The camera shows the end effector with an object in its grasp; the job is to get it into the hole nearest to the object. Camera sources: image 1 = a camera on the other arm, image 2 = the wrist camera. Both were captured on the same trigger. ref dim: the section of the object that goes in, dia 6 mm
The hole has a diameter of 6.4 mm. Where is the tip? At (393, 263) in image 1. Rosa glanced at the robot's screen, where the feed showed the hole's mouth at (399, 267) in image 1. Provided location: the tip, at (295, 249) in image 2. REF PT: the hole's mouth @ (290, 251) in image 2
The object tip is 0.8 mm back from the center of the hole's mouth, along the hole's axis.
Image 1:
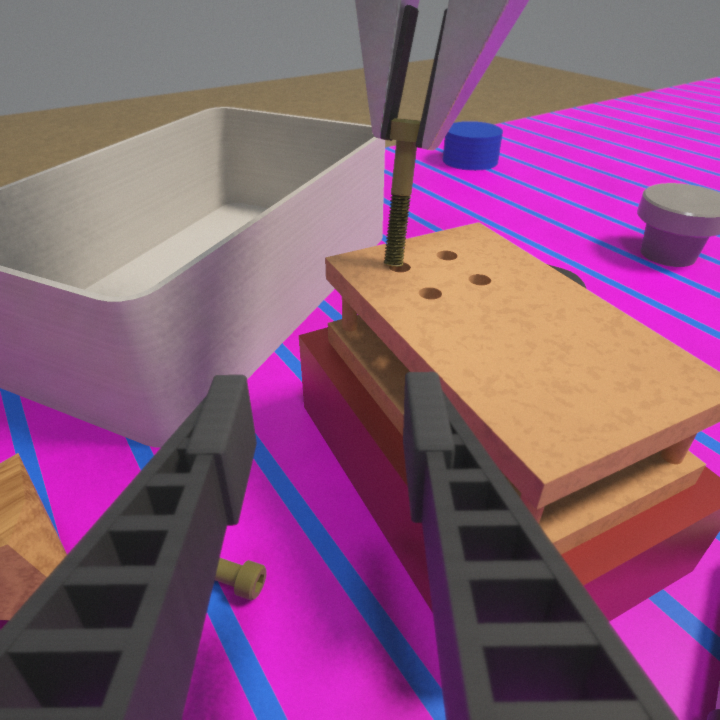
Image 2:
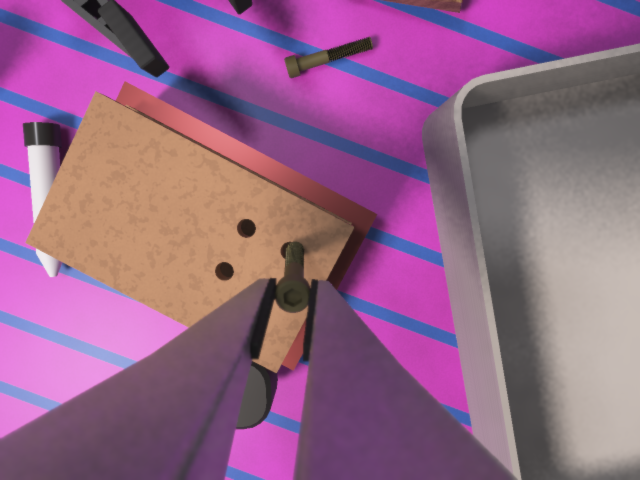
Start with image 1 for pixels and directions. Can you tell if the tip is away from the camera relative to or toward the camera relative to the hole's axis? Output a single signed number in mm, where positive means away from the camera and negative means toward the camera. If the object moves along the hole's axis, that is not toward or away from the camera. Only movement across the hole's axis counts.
0.4
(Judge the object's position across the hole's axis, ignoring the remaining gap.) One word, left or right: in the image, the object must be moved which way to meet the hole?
right
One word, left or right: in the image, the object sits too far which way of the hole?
left
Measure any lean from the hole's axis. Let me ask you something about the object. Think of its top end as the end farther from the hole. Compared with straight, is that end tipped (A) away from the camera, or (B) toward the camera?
A
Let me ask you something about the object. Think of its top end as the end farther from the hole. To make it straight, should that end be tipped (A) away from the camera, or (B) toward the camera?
B
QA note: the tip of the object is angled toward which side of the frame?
Left
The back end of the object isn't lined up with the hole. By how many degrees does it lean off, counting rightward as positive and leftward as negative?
+3.7°
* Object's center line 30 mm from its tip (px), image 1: (405, 156)
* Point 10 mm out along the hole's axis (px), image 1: (401, 235)
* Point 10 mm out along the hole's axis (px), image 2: (287, 254)
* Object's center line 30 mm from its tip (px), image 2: (293, 284)
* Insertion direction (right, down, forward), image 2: [0.03, -0.09, 1.00]
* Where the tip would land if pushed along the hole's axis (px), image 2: (295, 249)
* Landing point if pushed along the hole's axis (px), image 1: (393, 266)
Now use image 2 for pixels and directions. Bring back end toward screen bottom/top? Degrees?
Toward screen top, 12.6°
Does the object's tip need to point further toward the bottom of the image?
Yes
